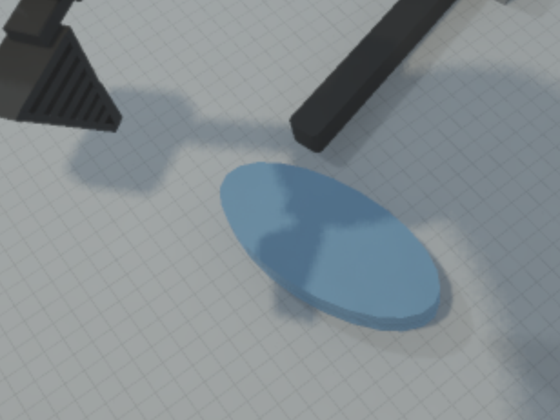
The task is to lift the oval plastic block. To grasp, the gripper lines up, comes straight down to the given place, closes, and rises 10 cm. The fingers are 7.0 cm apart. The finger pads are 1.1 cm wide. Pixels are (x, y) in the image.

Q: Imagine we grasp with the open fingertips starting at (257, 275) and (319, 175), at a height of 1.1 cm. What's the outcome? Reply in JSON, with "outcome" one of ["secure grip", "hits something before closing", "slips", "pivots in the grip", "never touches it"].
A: {"outcome": "secure grip"}
